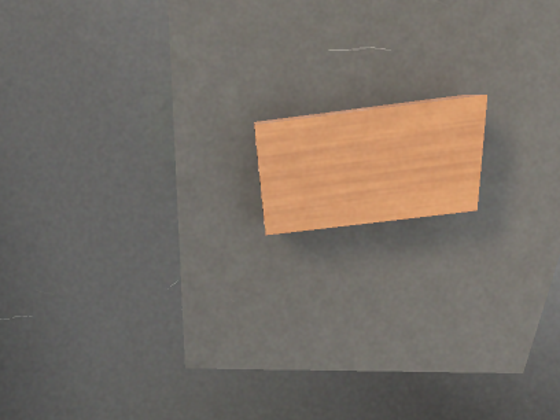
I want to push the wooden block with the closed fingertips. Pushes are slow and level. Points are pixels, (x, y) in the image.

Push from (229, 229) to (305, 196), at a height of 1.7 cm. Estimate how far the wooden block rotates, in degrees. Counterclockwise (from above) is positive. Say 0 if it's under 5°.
0
